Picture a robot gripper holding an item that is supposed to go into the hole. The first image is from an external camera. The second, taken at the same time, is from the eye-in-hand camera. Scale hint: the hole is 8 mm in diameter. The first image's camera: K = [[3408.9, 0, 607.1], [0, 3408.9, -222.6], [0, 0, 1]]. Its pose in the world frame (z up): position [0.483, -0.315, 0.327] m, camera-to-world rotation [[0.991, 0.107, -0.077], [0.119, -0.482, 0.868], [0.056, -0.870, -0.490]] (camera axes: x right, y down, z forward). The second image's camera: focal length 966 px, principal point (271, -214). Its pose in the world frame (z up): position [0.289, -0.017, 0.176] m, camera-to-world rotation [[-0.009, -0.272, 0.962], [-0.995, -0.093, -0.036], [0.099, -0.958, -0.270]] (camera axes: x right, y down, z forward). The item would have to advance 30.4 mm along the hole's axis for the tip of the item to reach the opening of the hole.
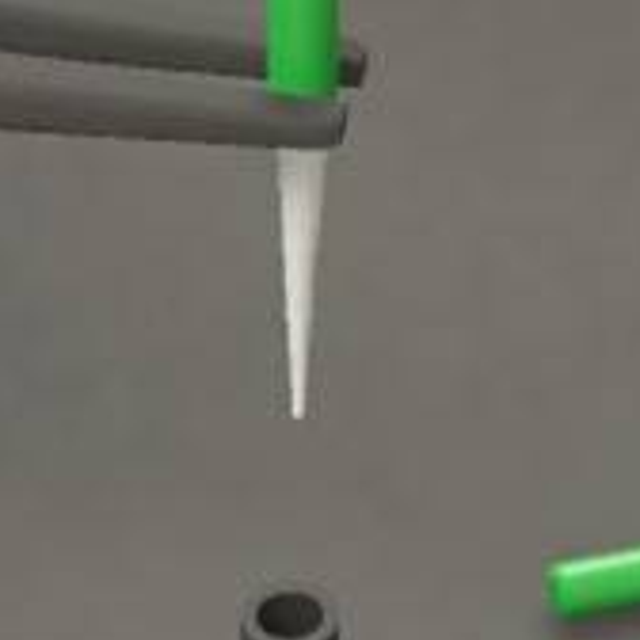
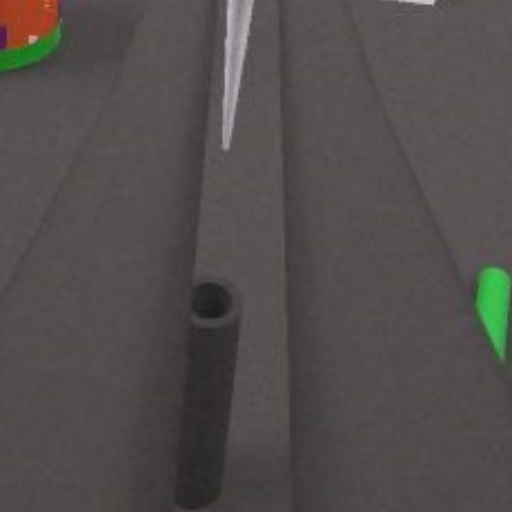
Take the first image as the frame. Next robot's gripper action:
It's lined up and straight, so slide it straight in.
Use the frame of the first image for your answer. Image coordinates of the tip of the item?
(298, 414)
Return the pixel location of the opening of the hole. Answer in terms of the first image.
(290, 615)
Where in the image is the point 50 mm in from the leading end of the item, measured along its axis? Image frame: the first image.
(303, 45)
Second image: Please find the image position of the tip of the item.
(225, 148)
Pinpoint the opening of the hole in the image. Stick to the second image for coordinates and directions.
(209, 300)
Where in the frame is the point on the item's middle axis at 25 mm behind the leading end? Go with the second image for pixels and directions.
(239, 13)
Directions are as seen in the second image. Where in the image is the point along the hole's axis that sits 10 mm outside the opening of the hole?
(214, 252)
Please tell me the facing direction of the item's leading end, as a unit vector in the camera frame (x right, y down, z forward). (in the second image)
[-0.10, 0.96, 0.27]
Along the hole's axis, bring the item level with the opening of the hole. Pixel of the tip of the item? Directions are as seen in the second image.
(210, 297)
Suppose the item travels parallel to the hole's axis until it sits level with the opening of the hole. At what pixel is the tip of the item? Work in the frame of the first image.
(295, 616)
